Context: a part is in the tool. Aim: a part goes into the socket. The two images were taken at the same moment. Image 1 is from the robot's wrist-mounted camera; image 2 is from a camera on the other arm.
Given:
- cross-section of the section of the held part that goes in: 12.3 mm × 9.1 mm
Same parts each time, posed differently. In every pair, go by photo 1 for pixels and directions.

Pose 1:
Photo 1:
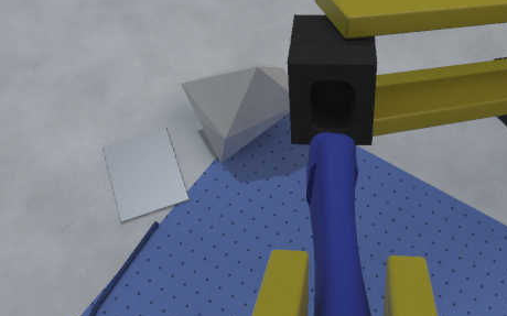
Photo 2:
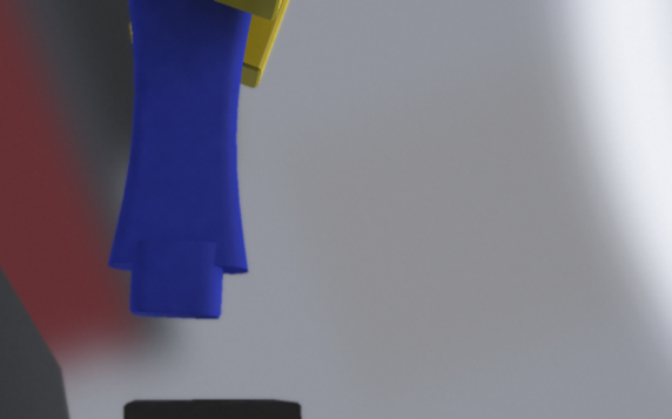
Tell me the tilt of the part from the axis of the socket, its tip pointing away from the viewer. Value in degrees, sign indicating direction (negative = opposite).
3
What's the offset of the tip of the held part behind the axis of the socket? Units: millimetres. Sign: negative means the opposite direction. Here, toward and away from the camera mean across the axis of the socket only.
4.4
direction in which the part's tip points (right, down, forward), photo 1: [-0.03, -0.59, 0.81]

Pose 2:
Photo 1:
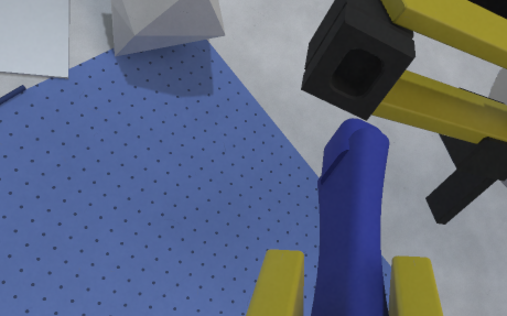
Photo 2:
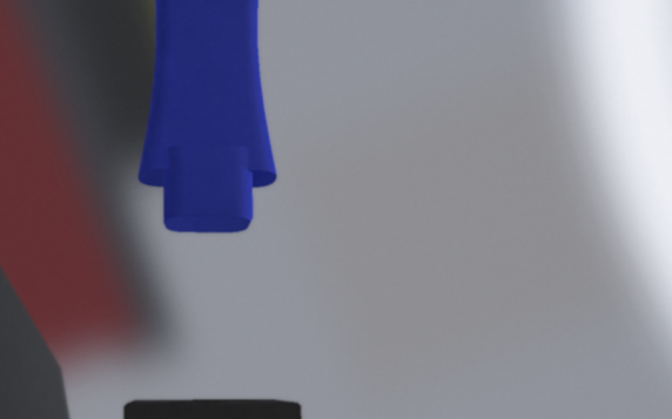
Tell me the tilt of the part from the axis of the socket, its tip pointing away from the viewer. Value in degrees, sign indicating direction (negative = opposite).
0
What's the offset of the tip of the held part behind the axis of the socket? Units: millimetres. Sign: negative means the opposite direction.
0.0
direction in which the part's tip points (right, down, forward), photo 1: [0.06, -0.66, 0.75]

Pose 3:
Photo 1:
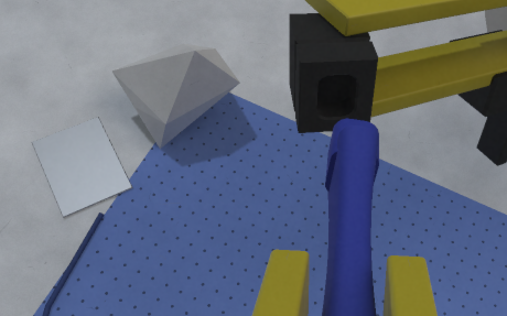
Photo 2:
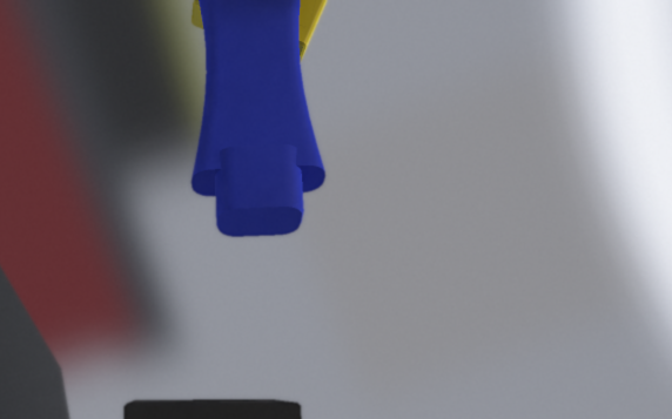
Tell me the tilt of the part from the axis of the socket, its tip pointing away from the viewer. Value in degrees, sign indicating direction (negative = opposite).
4
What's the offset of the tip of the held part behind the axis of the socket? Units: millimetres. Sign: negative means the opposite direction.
-7.5
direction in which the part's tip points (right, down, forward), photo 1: [0.06, -0.66, 0.75]

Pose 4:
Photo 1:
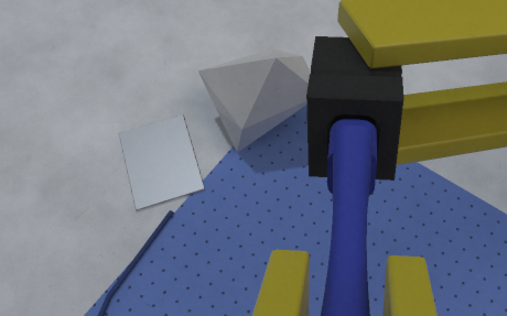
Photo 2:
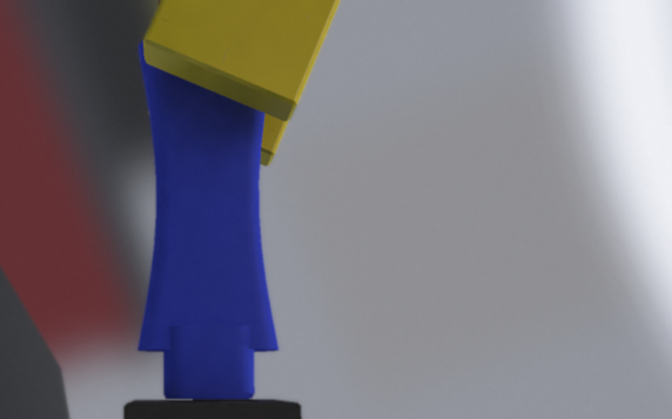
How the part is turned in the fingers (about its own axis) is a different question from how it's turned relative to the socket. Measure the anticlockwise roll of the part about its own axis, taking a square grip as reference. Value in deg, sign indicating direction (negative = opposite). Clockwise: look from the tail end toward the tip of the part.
0
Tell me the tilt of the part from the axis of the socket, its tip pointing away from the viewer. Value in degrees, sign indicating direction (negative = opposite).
0
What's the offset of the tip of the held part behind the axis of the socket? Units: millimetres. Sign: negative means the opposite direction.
0.0
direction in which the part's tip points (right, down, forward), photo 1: [0.06, -0.66, 0.75]

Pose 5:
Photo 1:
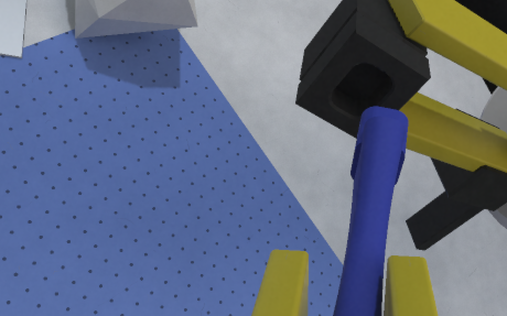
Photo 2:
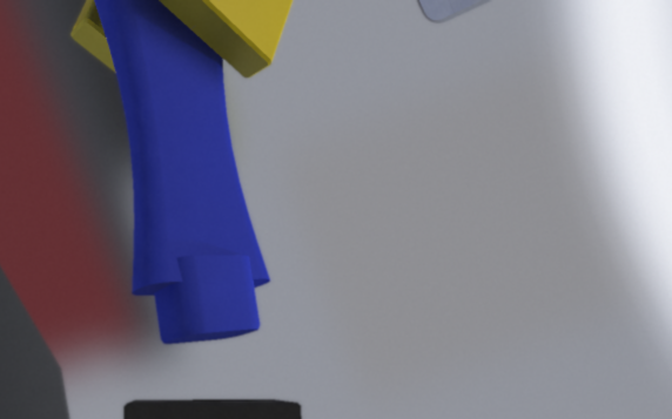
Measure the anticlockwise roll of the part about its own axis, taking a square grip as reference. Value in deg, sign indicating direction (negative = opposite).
-6
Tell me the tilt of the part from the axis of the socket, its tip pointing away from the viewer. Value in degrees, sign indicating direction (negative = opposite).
-5
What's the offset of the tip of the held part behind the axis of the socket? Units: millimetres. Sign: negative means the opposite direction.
3.0
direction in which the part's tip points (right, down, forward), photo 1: [0.16, -0.72, 0.67]
